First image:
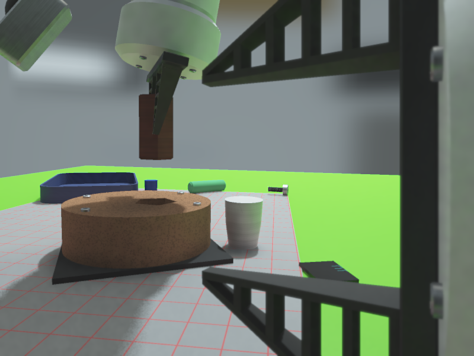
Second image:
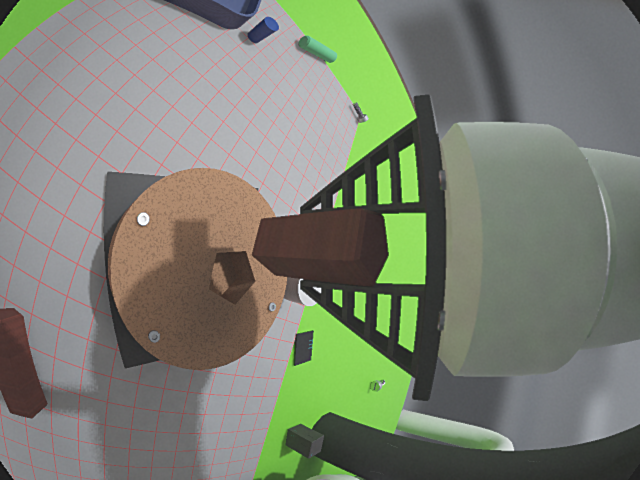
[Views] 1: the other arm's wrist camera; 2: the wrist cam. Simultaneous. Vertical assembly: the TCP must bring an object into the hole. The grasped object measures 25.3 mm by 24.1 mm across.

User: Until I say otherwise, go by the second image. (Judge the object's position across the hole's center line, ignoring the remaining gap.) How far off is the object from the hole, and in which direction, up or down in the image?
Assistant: 16 mm up
